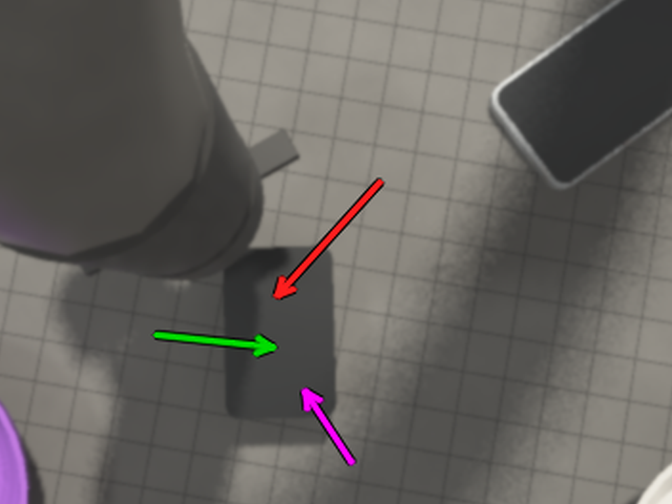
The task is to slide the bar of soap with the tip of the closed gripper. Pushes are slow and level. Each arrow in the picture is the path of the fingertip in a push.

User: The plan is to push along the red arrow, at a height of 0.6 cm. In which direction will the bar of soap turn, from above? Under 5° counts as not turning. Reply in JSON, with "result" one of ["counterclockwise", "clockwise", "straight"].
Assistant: {"result": "counterclockwise"}
